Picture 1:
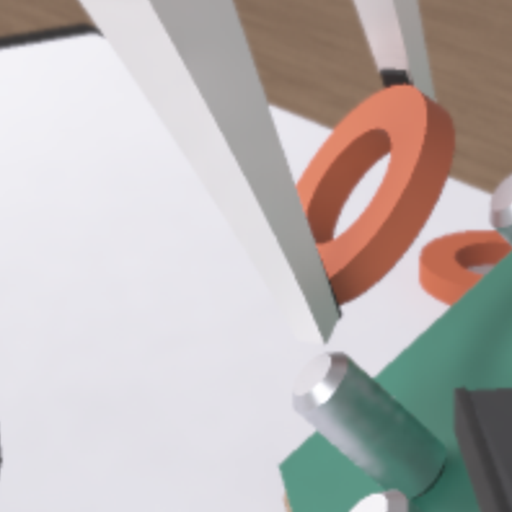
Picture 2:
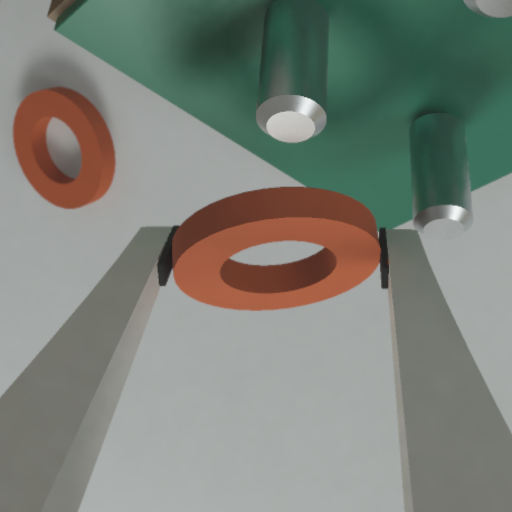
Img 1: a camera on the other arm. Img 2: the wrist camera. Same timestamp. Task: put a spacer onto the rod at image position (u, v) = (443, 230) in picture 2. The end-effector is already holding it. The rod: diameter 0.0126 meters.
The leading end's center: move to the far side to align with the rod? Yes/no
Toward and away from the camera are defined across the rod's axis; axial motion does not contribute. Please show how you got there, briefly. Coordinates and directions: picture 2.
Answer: Picture 2: leading end at [275, 239], rod at [443, 230]
Picture 1: leading end at [376, 205], rod at [311, 374]
Let g be the gap along the axis, d the offset away from picture 2's camera, and s the offset to the right in picture 2
s ≈ -34.8 mm
In picture 2 it looks -0.3 mm out along the axis: 0.84 g + 0.54 d + 0.06 s = -0.3
In picture 1 it looks -29.6 mm across the axis (down is positive): 0.58 d + 0.82 s = -29.6
Solving: g = 3.3 mm, d = -1.8 mm
So: Yes

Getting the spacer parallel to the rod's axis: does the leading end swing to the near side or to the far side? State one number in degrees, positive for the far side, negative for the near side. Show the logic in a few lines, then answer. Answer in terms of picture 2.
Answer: Leading end at [275, 239]
10 mm back along its center line: [280, 283]
If it were straight, that would be at [272, 282]
The difference has a component of 2.2 px to the far side
At about 2.5 px/mm, that's 2.2 / 2.5 = 0.9 mm
Its rear end leans asin(0.9 / 10) = 5° that way, so its leading end points to the near side
So: 5
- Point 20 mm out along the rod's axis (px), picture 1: [228, 298]
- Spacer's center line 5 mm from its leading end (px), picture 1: [354, 190]
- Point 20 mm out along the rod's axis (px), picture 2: [449, 315]
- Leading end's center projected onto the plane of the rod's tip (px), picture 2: [276, 224]
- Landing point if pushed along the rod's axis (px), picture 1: [389, 218]
